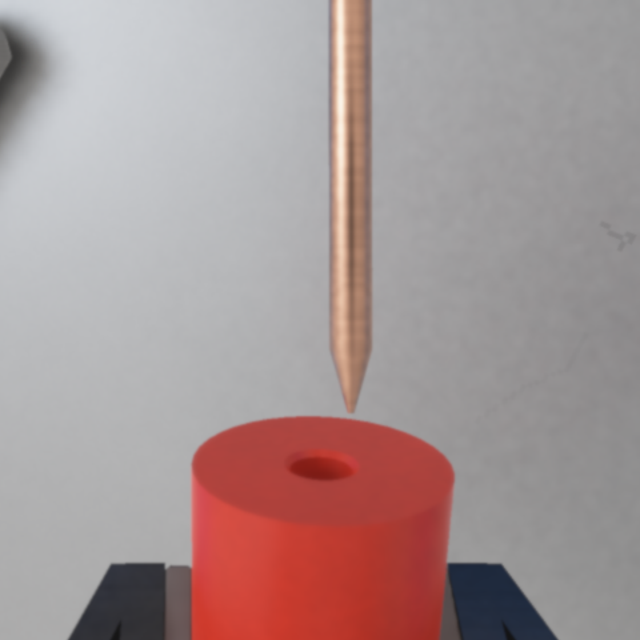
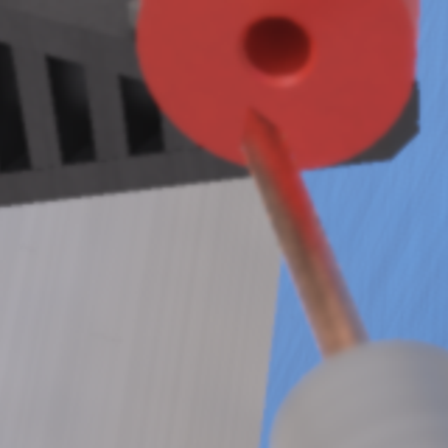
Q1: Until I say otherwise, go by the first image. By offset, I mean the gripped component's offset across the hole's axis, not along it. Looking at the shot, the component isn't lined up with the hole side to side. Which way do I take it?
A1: Left

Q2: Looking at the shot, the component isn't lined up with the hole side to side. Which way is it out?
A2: Right

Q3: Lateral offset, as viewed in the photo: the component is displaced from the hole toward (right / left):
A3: Right

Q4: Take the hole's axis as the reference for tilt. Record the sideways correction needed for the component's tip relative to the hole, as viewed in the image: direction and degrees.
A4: Left, 3°

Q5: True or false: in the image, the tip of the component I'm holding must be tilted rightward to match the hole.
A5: False

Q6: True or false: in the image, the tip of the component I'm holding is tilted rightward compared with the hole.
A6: True

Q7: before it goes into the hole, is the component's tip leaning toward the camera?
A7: yes

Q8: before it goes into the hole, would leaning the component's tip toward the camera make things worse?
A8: yes

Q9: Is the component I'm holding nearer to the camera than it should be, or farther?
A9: It's nearer than it should be.

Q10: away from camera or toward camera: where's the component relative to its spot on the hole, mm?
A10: toward camera, 1.2 mm
